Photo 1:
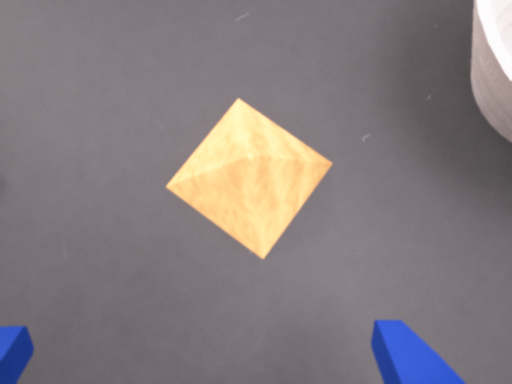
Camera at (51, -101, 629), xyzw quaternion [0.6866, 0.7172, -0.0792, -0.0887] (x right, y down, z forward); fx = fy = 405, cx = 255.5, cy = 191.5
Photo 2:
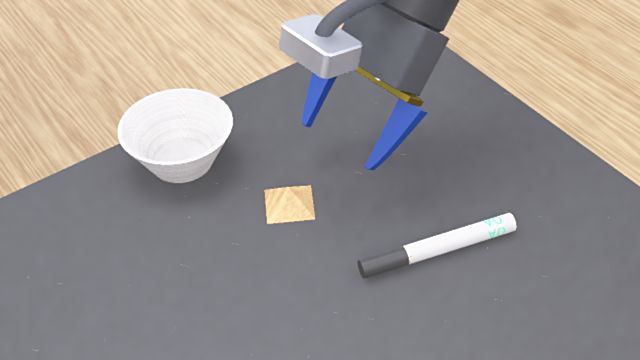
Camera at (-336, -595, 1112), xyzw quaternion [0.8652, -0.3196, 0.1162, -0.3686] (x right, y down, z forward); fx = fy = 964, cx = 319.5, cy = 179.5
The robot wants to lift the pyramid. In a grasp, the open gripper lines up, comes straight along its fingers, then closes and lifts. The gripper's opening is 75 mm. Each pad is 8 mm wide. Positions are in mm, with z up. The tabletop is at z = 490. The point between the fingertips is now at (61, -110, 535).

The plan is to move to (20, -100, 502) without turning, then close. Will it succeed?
No
